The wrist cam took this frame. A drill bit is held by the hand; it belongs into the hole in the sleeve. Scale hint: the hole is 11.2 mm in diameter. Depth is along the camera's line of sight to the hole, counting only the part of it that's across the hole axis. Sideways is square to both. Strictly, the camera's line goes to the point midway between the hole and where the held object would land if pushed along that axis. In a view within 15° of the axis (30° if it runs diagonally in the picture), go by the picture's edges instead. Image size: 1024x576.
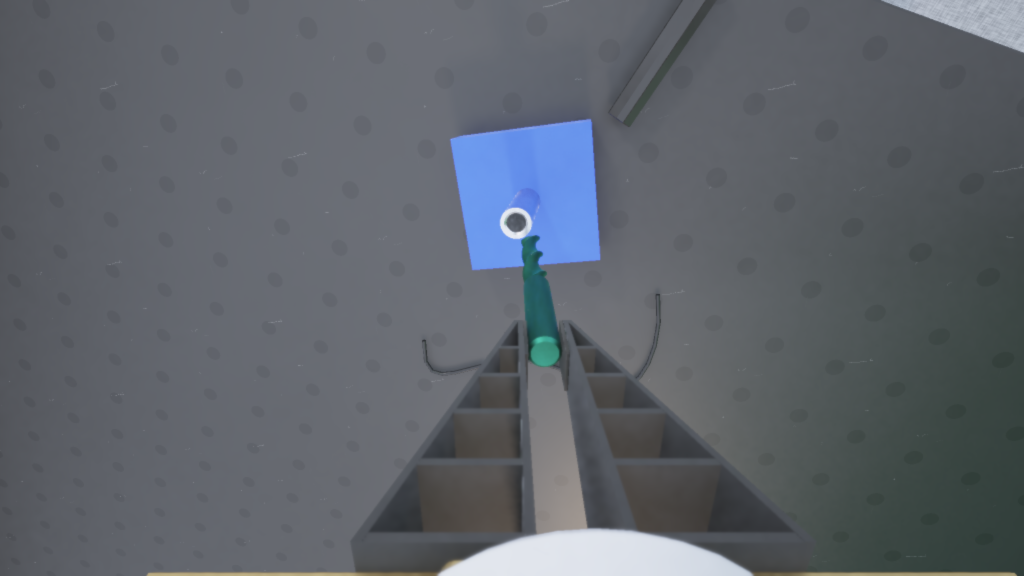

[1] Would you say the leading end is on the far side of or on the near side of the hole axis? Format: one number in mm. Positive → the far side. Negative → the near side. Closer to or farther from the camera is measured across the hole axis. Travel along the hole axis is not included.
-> 3.3
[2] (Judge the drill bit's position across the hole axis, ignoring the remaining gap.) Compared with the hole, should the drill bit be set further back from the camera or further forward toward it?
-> Further forward
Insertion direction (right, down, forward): [0.14, -0.38, 0.92]
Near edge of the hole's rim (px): x=519, y=214
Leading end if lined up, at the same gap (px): x=514, y=226
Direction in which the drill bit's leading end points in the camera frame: [0.00, -0.38, 0.92]
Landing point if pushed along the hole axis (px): x=531, y=236
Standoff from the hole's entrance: 6.7 mm
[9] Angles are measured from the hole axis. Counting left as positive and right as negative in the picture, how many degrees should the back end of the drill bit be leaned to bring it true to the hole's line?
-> 7.3°
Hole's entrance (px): x=515, y=223
